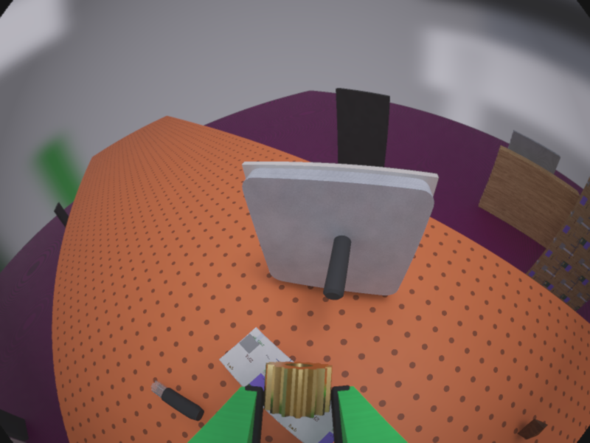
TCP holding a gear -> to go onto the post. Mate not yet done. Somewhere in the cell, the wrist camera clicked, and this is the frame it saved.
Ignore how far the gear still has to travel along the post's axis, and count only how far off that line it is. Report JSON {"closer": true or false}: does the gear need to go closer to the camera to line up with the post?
{"closer": false}
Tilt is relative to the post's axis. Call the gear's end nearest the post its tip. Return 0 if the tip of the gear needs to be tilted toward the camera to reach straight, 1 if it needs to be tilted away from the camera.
1
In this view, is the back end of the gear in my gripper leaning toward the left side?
No
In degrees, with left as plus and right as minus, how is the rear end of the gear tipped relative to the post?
-11.1°
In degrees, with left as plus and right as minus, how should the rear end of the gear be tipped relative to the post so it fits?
+11.1°
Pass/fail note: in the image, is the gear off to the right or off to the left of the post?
Off to the left
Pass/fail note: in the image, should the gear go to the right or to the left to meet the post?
To the right
